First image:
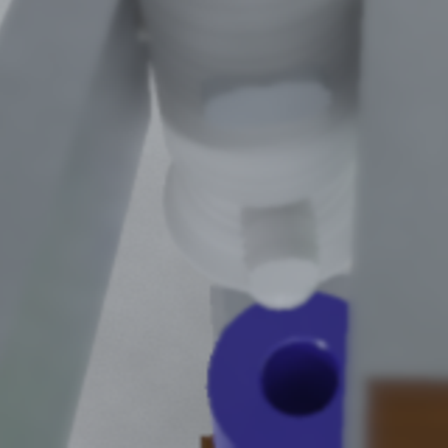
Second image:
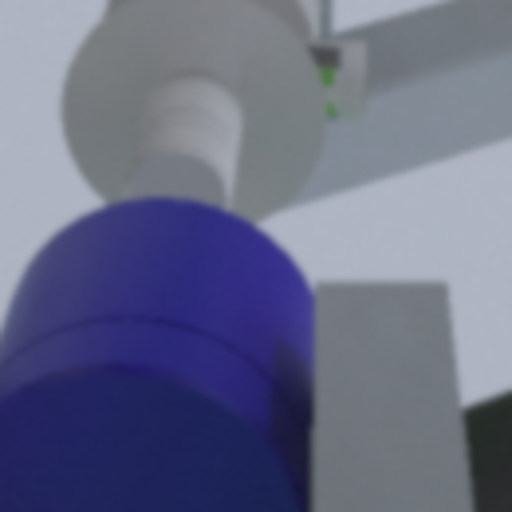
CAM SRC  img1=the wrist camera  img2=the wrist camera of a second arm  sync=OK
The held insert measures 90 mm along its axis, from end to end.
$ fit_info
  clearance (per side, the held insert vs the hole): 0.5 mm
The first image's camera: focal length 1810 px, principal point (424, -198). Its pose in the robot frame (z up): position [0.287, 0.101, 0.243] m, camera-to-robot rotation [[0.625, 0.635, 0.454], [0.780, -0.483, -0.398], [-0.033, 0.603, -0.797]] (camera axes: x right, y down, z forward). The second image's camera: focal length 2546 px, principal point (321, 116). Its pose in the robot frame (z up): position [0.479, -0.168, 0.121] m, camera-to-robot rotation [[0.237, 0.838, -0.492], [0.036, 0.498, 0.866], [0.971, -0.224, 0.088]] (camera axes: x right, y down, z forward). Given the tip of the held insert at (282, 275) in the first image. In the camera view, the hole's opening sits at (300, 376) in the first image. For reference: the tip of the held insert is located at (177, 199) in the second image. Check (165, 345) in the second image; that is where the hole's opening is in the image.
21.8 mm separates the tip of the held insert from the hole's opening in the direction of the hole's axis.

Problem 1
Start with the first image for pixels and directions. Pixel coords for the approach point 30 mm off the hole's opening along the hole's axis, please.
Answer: (292, 247)
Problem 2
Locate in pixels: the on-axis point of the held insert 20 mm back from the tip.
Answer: (271, 173)
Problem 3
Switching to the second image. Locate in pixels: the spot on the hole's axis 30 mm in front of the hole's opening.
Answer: (205, 171)
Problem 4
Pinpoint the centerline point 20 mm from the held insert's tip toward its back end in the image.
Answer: (197, 99)
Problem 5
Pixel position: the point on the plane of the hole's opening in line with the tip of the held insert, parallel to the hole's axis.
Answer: (145, 328)
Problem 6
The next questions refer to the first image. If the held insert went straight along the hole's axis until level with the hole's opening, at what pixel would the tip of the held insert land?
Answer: (288, 366)
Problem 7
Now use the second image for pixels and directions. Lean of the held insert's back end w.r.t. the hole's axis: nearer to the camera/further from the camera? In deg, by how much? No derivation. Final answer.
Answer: 1° nearer
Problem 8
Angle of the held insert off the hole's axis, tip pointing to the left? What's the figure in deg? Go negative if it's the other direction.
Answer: -1
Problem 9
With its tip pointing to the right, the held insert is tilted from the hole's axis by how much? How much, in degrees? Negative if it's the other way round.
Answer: 1
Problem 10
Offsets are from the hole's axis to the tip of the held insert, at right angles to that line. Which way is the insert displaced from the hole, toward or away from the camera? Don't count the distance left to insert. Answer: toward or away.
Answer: toward
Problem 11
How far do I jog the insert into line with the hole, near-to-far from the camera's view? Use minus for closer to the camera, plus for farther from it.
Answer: +0.8 mm
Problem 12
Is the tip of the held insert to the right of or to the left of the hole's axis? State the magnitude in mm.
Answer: 1.5 mm left
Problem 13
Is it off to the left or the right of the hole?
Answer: left
